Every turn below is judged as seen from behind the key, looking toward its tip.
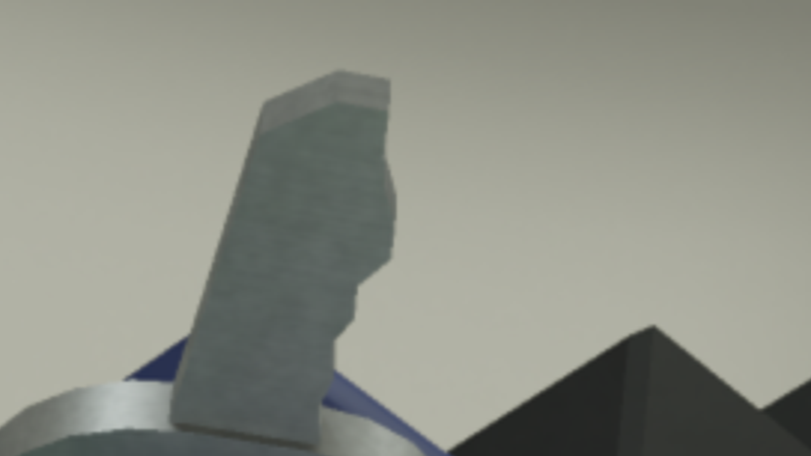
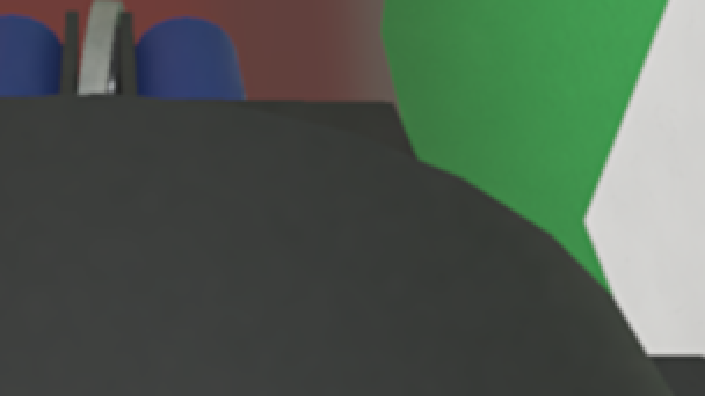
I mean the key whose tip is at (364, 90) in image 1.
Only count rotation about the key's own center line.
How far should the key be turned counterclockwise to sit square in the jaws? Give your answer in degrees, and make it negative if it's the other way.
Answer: 6
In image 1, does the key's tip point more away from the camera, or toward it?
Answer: toward
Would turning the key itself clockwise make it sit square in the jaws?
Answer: no
